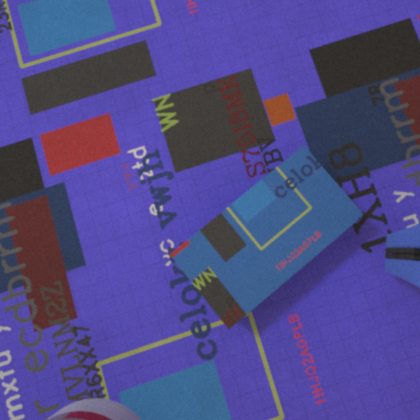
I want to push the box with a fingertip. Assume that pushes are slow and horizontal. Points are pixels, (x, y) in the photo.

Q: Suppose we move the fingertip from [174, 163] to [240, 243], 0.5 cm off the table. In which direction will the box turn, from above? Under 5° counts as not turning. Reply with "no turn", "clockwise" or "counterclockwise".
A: counterclockwise
